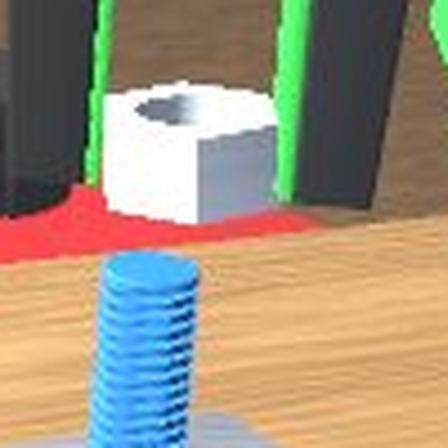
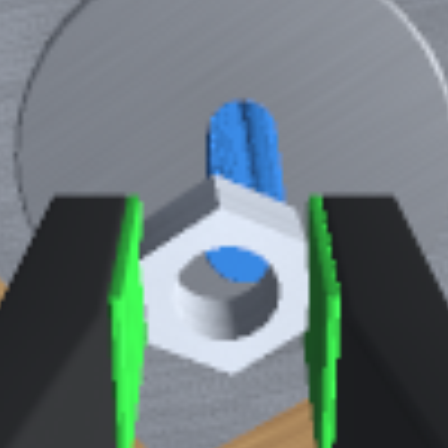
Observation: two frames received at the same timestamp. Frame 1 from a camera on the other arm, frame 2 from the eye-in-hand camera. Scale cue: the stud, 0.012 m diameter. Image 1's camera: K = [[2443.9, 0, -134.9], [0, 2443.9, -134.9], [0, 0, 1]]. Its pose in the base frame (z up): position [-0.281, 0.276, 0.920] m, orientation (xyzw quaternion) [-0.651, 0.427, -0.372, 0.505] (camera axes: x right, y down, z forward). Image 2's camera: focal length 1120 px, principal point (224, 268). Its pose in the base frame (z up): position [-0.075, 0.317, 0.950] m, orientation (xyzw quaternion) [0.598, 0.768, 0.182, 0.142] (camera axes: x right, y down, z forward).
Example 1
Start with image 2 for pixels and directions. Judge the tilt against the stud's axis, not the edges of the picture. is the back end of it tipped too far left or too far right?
right
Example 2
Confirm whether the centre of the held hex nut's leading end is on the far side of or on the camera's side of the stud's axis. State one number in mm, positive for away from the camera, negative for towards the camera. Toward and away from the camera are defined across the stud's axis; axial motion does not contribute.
-4.0
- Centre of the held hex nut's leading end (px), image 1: (189, 194)
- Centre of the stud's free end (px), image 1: (151, 267)
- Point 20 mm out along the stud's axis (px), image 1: (165, 106)
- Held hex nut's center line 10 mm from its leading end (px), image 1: (189, 111)
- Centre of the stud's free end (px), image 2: (246, 246)
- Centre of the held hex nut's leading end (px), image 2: (219, 255)
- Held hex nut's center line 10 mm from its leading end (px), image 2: (226, 293)
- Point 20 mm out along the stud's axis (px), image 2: (249, 319)
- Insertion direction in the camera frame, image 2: [0.00, -0.45, 0.89]
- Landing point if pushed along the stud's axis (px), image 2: (220, 219)
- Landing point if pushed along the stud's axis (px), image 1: (181, 282)
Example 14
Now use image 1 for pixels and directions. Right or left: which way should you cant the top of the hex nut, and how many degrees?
Right, 5 degrees
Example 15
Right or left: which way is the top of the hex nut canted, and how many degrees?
Left, 5 degrees
